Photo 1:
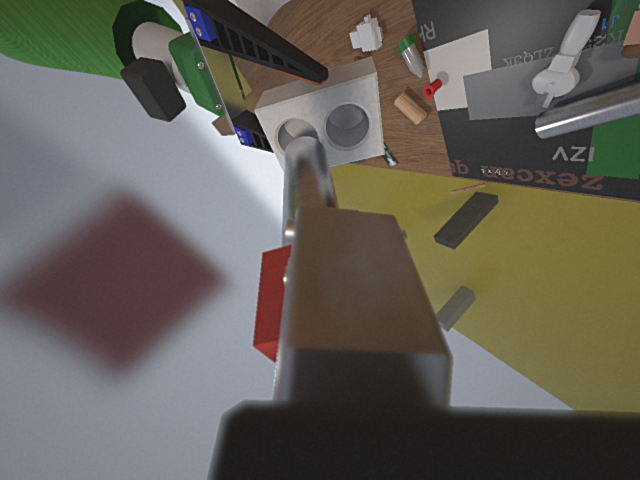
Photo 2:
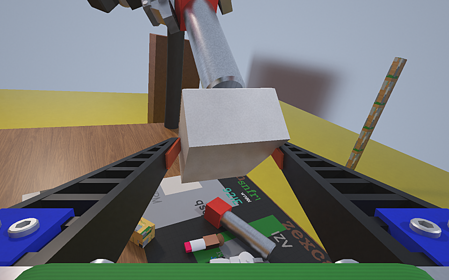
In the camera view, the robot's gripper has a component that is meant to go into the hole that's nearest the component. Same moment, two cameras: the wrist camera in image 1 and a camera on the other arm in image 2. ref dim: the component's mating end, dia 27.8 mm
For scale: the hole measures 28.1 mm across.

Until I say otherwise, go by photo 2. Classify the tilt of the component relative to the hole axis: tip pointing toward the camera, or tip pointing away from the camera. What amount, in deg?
Toward, 7.5°

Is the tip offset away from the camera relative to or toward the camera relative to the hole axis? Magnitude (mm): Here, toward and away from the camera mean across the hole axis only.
Away, 6.3 mm

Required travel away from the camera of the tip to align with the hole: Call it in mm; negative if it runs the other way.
-6.3
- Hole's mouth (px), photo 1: [297, 141]
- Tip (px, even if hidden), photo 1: [305, 156]
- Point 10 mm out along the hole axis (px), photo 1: [296, 149]
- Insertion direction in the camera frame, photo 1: [0.05, -0.77, 0.64]
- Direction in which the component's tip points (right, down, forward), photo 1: [-0.09, -0.71, 0.70]
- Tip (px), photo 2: [225, 94]
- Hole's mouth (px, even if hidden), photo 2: [223, 106]
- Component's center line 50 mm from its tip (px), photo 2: [209, 46]
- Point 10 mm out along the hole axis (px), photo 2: [220, 93]
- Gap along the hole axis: 12.5 mm
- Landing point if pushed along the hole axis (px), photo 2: [229, 110]
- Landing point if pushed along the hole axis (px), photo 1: [307, 146]

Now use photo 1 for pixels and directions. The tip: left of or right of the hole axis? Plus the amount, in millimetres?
Right, 6.7 mm

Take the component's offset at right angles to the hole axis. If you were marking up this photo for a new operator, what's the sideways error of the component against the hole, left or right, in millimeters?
Right, 6.7 mm

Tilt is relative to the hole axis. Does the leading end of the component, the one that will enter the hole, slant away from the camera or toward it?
away

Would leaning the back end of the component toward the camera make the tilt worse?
Yes
